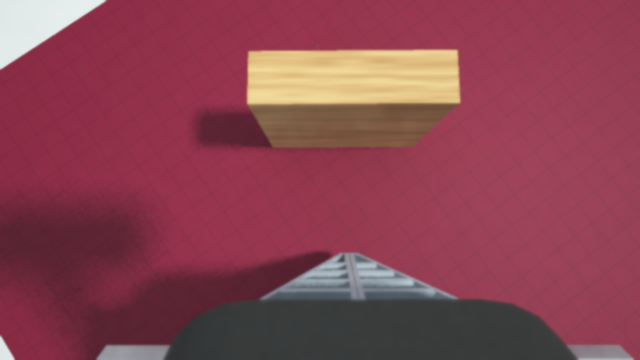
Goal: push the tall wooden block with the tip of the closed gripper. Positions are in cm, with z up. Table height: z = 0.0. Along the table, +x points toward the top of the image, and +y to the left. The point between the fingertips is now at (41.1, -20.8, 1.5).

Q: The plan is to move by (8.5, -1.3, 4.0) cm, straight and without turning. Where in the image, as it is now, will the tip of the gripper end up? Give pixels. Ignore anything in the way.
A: (396, 7)

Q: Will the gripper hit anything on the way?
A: Yes

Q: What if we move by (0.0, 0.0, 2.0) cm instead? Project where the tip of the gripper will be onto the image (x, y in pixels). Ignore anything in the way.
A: (352, 278)
